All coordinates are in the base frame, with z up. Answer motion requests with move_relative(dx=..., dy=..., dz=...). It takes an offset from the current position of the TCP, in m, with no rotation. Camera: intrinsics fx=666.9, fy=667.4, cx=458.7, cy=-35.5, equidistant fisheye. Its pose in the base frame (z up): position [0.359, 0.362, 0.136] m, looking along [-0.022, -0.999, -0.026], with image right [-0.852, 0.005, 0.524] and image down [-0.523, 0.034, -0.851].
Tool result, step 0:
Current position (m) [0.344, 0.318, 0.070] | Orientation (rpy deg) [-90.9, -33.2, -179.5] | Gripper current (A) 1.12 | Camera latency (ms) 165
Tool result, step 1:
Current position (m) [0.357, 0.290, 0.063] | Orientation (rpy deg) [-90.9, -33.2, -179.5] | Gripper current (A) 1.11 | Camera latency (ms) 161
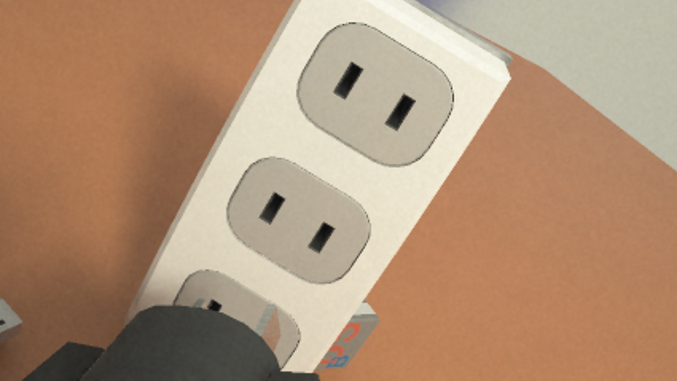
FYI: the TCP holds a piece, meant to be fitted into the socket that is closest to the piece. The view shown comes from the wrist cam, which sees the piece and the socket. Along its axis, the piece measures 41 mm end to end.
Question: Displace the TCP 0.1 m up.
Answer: move_relative(dx=0.000, dy=0.000, dz=0.100)
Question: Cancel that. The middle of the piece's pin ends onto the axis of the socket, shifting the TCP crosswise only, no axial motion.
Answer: move_relative(dx=-0.001, dy=0.000, dz=0.002)
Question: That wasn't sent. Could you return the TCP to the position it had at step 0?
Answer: move_relative(dx=-0.013, dy=0.028, dz=0.007)
